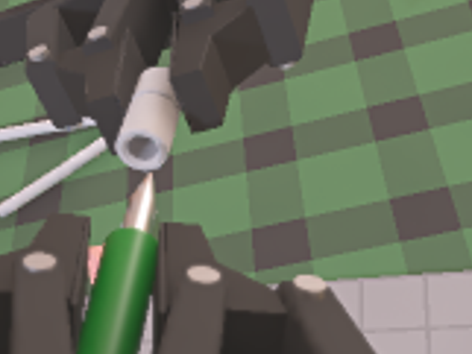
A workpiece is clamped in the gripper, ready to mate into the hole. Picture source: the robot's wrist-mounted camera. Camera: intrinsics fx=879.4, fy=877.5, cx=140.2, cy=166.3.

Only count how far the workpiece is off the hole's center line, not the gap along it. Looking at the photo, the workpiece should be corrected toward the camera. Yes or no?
No
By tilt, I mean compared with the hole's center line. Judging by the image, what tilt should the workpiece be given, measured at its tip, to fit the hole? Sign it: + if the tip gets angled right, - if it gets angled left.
2°
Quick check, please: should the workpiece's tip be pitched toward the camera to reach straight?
No
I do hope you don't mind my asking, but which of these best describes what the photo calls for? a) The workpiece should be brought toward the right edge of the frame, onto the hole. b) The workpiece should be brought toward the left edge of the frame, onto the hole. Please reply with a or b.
b
